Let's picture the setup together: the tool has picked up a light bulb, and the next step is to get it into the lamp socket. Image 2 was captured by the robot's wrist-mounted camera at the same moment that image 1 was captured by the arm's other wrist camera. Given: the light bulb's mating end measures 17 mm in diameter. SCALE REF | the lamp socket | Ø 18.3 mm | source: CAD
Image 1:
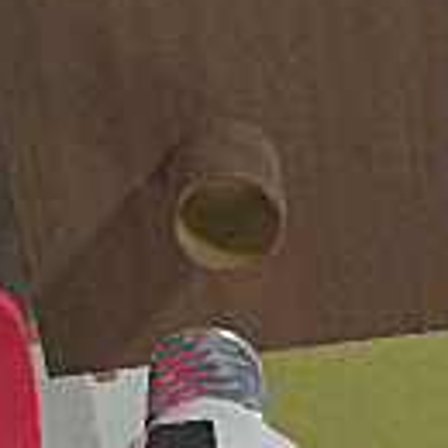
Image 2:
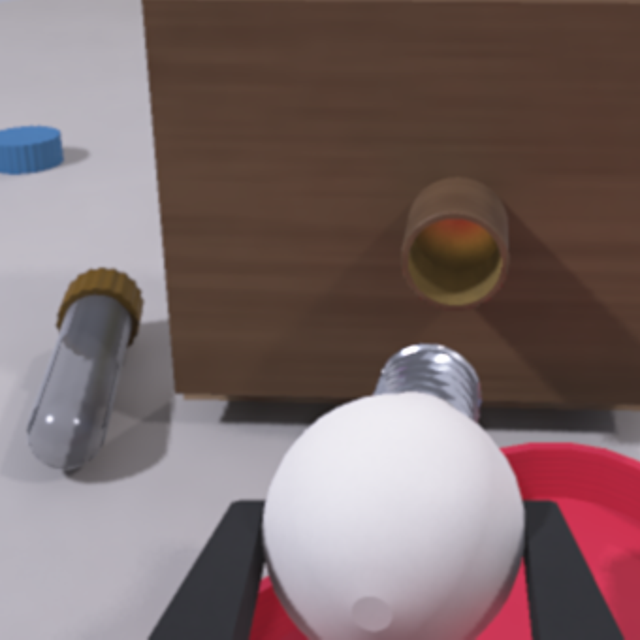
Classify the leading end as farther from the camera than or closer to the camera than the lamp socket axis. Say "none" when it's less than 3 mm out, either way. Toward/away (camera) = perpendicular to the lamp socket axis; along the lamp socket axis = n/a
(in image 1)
none
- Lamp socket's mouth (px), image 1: (227, 225)
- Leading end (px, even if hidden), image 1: (205, 375)
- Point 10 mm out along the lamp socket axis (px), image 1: (229, 257)
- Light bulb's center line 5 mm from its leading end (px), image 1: (205, 397)
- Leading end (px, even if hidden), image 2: (430, 388)
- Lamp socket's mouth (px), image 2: (454, 262)
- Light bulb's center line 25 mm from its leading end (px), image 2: (408, 474)
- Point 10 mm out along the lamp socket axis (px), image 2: (452, 283)
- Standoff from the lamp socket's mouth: 42.1 mm
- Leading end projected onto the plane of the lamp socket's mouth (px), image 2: (441, 281)
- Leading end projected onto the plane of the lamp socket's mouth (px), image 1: (203, 215)
